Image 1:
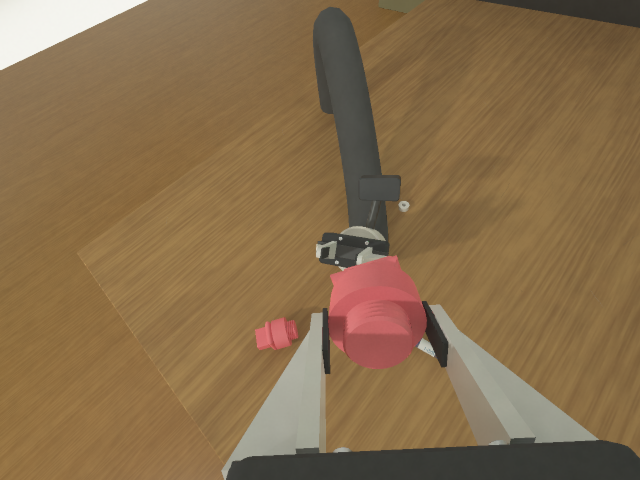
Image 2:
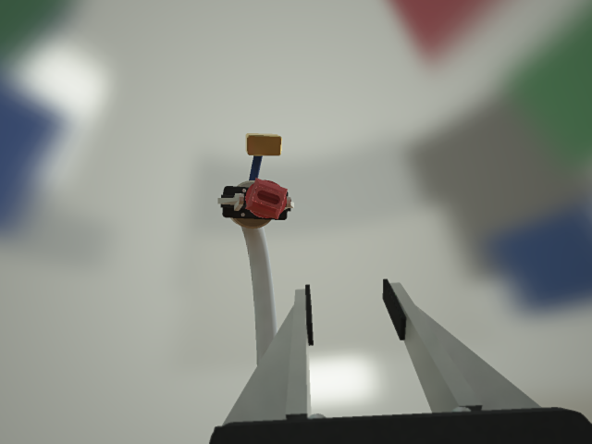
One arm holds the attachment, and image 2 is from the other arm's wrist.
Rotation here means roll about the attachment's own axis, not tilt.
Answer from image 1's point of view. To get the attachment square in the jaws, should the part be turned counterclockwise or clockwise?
clockwise

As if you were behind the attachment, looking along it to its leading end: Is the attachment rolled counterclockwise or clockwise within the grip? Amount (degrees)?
counterclockwise, 16°
